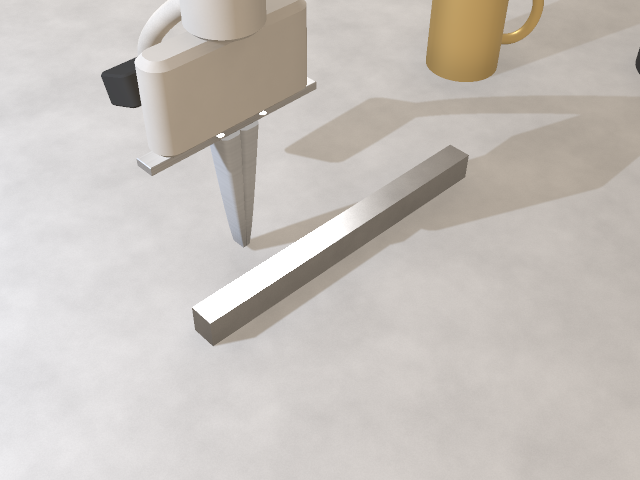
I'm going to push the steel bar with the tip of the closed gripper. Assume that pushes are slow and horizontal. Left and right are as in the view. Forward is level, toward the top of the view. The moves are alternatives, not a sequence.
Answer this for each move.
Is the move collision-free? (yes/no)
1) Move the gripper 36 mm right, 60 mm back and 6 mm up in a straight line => no
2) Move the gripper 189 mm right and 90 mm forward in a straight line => no
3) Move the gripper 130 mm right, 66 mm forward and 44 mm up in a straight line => yes
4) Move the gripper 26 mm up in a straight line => yes
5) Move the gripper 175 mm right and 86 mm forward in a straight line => no
